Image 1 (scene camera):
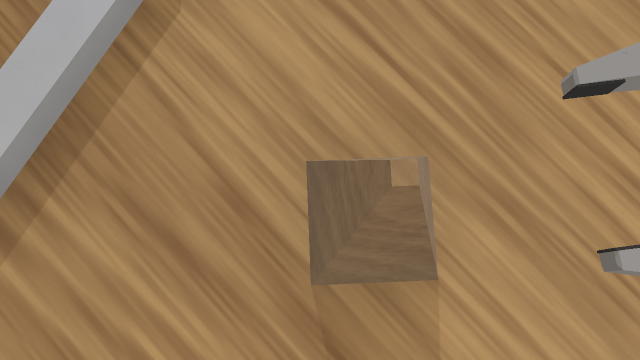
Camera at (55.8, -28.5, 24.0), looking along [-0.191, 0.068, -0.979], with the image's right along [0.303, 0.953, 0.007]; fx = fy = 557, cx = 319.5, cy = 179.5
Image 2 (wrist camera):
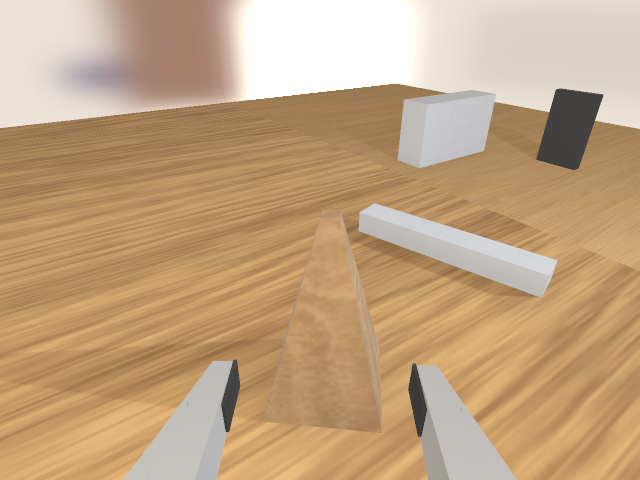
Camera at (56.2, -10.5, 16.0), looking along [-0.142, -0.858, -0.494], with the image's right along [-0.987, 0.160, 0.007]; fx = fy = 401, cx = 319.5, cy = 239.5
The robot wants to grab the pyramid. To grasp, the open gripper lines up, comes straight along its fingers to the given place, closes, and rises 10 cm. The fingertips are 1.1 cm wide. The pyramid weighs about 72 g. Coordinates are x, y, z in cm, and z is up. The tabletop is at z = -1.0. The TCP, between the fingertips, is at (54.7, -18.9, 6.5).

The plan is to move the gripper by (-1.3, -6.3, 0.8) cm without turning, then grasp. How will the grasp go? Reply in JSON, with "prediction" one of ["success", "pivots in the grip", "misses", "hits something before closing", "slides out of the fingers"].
{"prediction": "success"}
